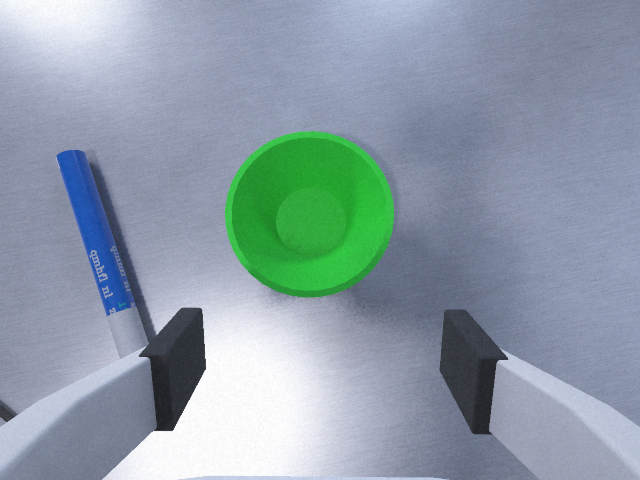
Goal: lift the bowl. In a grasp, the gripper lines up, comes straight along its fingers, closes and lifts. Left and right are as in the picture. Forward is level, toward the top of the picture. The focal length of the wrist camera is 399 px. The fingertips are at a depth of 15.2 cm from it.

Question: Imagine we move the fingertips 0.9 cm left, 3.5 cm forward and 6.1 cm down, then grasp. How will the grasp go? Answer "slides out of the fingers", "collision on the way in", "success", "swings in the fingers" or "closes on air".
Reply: success

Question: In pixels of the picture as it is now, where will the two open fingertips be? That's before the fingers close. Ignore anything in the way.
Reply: (224, 259) and (389, 260)

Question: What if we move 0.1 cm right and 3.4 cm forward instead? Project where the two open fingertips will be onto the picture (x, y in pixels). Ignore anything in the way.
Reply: (211, 249) and (441, 251)

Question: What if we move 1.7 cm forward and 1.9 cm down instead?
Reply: (219, 293) and (426, 294)

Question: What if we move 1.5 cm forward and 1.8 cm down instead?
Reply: (218, 297) and (428, 299)

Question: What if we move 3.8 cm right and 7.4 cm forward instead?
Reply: (306, 150) and (530, 151)

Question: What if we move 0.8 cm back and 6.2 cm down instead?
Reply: (238, 339) and (407, 340)

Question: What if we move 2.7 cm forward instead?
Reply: (207, 268) and (438, 269)

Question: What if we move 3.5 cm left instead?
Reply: (113, 339) and (349, 341)
